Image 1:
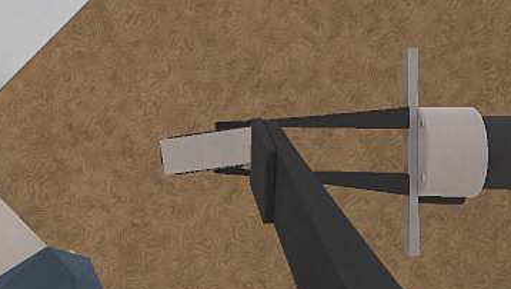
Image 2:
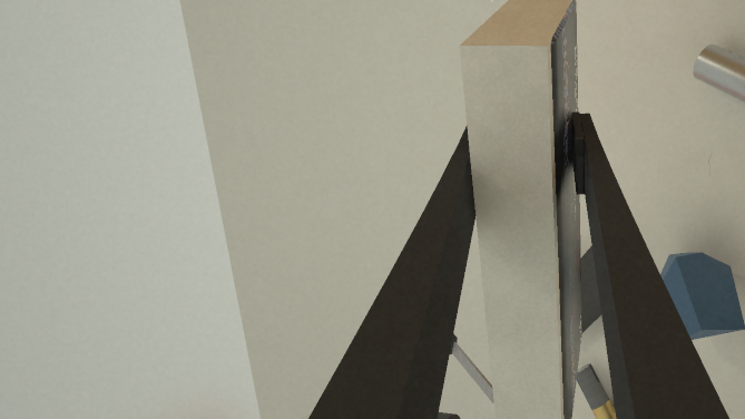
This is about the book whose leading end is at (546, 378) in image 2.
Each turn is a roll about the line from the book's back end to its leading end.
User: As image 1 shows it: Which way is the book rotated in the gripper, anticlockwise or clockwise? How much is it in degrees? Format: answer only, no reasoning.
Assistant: 9 degrees anticlockwise

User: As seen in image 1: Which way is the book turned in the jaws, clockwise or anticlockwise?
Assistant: Anticlockwise

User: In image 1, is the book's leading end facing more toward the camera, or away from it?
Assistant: Toward

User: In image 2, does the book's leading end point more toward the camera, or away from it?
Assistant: Away

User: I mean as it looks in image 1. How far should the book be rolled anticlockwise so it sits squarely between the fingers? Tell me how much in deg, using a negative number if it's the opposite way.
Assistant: -9

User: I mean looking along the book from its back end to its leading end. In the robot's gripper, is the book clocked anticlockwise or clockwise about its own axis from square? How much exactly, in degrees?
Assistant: 9 degrees clockwise
